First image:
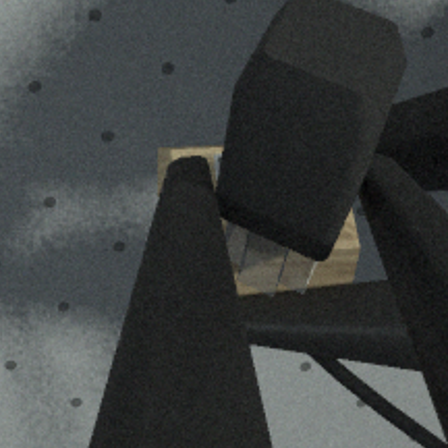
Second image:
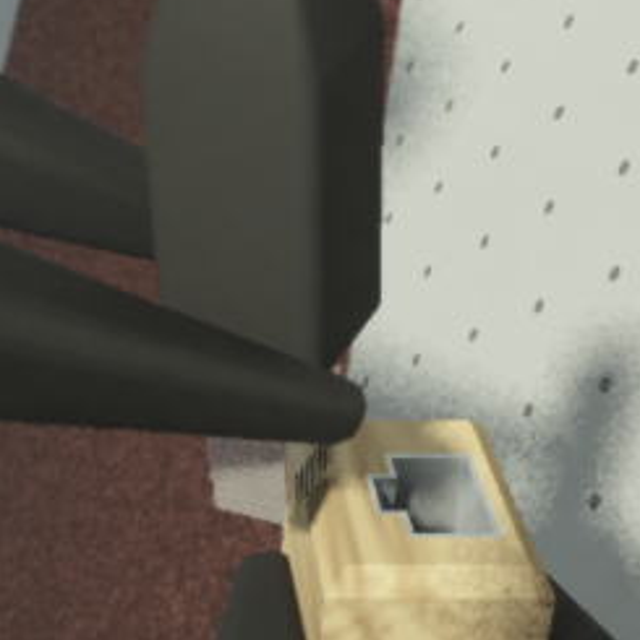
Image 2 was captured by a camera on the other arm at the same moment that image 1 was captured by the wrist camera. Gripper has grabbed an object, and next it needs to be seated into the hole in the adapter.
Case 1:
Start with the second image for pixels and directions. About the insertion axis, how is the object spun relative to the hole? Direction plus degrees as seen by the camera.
CW 29°

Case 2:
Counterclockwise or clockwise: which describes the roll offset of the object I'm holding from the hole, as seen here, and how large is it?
Clockwise, 29°.

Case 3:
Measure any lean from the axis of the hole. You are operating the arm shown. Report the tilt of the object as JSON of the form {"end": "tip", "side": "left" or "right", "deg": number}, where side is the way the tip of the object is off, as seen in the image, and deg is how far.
{"end": "tip", "side": "right", "deg": 4}

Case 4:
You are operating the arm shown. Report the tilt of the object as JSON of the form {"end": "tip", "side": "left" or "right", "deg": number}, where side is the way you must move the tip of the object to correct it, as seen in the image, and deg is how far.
{"end": "tip", "side": "left", "deg": 4}

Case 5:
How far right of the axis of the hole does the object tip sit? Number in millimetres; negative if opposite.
-14.0

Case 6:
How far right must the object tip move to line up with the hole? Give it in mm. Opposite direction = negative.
14.0

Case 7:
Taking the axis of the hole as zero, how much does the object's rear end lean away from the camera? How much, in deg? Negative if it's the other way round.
-4

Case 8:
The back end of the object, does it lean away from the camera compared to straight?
No
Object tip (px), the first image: (270, 255)
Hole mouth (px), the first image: (261, 174)
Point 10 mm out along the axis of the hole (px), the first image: (266, 130)
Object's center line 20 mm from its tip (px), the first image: (293, 175)
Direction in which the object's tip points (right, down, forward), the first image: [-0.01, 0.61, 0.79]
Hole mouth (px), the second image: (440, 494)
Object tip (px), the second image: (278, 480)
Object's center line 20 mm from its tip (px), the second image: (271, 279)
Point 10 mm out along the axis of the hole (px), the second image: (454, 396)
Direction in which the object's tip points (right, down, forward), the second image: [0.08, 0.82, 0.56]
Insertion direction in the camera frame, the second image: [0.00, 0.86, 0.52]
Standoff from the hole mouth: 1.2 mm
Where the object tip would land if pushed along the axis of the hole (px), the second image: (278, 491)
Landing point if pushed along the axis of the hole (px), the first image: (270, 260)
